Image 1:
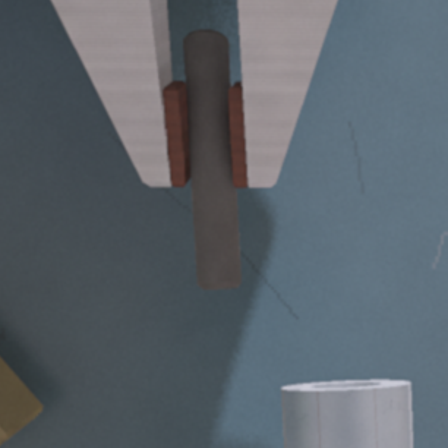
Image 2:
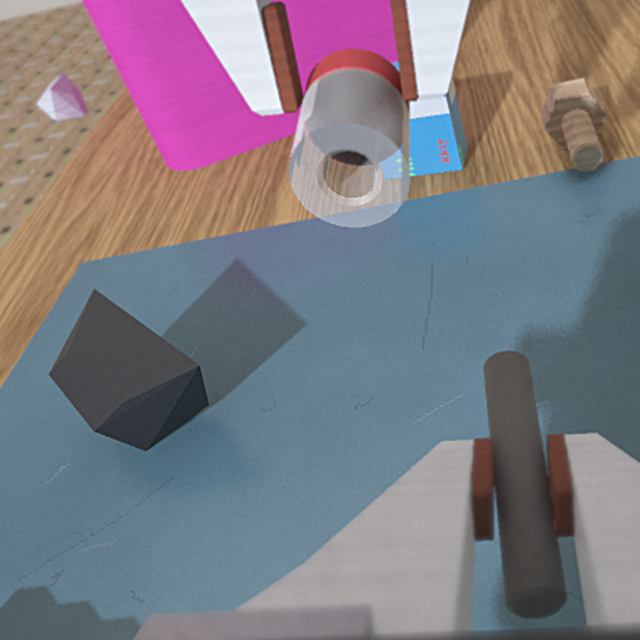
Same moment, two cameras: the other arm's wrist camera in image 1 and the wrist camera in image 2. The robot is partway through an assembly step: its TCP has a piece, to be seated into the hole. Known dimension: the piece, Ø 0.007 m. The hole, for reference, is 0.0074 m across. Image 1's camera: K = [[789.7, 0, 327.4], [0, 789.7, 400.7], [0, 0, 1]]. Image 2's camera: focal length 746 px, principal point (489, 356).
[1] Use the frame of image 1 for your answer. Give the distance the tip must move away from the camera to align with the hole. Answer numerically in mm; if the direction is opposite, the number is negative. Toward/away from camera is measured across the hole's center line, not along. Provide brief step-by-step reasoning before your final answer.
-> Image 1: tip at (219, 288), hole at (345, 385)
Image 2: tip at (506, 363), hole at (350, 178)
Let g be the gap along the axis, d the offset away from image 1's camera, and s the offset to the right in image 1
s ≈ -17.0 mm
In image 1 it looks 16.0 mm out along the axis: 1.0 g + 0.07 d + 0.01 s = 16.0
In image 2 it looks 23.4 mm out along the axis: 0.53 g + 0.79 d + 0.31 s = 23.4
Solving: g = 14.3 mm, d = 26.7 mm
=> -26.7
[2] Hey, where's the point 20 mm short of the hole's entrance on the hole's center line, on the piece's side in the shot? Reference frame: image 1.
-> (339, 225)
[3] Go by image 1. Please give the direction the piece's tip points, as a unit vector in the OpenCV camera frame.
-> [0.04, 1.00, 0.09]
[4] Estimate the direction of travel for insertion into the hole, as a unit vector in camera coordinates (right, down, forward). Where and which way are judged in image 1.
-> [0.04, 1.00, 0.09]
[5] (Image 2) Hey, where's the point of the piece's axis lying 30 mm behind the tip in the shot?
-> (529, 541)
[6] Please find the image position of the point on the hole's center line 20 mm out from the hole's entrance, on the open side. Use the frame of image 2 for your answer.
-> (340, 268)
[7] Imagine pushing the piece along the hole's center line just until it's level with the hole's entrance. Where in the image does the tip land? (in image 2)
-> (498, 300)
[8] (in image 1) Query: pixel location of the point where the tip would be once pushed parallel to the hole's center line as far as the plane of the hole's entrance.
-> (224, 379)
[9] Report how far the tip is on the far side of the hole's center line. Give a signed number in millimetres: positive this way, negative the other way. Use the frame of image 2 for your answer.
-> 23.0
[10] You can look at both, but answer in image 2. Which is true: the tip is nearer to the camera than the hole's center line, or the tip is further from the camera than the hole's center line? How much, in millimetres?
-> further, 23.0 mm
